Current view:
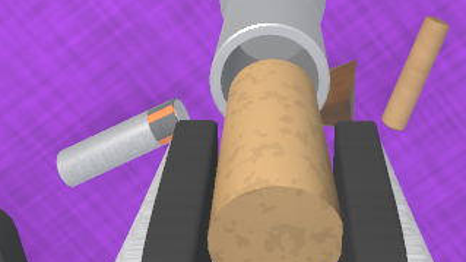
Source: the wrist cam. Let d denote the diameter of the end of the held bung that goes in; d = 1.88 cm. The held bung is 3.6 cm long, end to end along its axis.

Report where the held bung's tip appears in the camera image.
[272, 97]

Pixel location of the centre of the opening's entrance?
[269, 81]

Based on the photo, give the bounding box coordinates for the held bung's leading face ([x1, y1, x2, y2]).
[228, 59, 315, 133]

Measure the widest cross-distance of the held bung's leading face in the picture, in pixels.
87

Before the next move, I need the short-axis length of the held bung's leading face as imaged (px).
73

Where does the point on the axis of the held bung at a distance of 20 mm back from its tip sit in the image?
[274, 166]

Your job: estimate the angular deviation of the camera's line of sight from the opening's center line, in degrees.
23.0

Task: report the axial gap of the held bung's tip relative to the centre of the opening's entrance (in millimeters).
2.6

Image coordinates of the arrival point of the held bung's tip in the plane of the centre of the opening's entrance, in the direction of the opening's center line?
[272, 91]

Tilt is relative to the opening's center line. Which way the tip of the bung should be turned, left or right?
It should be turned to the right.

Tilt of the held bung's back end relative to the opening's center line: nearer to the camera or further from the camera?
Further

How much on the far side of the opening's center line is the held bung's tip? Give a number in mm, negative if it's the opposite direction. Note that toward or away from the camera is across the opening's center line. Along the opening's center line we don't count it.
2.1
